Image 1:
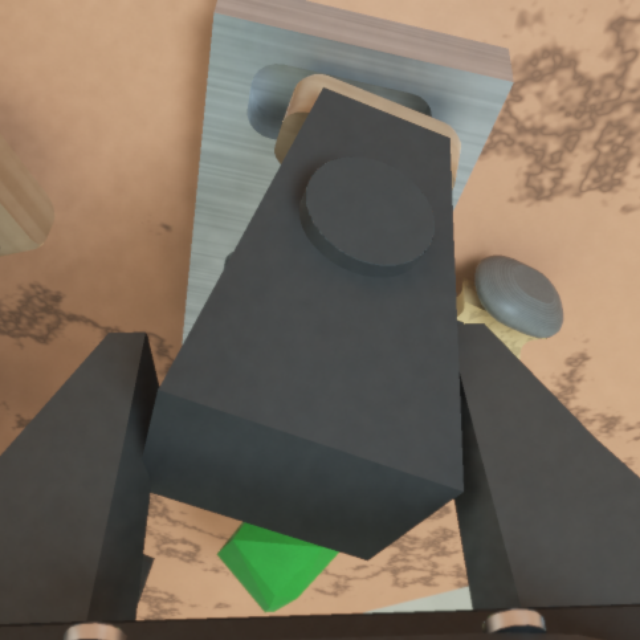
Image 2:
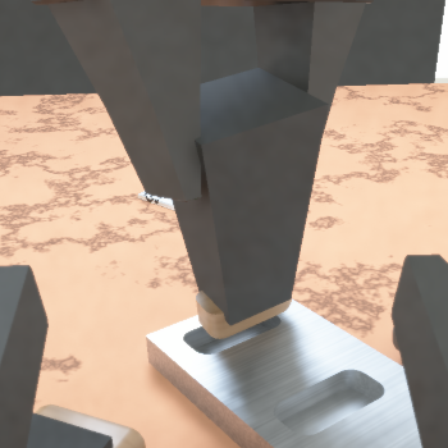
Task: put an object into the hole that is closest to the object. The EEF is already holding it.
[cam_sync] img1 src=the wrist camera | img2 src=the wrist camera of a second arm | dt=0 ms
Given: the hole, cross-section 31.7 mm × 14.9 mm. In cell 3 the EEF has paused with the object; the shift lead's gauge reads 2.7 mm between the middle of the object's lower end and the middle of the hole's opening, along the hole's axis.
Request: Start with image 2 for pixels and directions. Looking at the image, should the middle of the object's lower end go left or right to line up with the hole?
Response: Left

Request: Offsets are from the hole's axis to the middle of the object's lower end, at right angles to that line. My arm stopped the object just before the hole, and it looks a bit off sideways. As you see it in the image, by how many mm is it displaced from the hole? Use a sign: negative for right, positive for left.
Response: -4 mm

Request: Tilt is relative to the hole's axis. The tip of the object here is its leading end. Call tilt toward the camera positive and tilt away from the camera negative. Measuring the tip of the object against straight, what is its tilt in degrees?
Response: -9°

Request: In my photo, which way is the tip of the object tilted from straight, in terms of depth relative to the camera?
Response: Away from the camera

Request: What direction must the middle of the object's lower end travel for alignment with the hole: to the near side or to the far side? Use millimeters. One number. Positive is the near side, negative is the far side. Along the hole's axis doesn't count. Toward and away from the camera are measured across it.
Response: 5

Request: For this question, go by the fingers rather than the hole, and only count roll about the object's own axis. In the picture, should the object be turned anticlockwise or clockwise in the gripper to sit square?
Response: anticlockwise

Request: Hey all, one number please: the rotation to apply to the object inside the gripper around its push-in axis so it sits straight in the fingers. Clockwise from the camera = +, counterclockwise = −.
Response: -16°

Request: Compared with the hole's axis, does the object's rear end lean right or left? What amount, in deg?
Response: Left, 2°

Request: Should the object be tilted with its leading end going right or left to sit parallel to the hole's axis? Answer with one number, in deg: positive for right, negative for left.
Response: -2

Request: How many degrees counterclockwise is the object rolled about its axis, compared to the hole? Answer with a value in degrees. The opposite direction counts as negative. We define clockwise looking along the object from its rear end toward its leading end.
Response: -6

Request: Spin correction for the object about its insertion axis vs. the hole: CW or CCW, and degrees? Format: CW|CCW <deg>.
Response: CCW 6
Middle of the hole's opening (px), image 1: (338, 116)
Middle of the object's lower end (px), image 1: (374, 127)
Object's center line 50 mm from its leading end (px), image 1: (312, 365)
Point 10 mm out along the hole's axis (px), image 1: (335, 152)
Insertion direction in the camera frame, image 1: [0.07, -0.81, 0.58]
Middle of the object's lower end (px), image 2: (245, 313)
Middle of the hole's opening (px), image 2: (232, 329)
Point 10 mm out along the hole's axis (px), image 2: (232, 301)
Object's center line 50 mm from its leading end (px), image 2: (237, 171)
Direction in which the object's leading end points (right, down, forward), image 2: [0.06, 0.76, 0.64]
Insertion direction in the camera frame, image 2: [0.02, 0.86, 0.52]
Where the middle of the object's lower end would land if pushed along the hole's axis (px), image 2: (245, 320)
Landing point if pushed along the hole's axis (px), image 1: (374, 117)
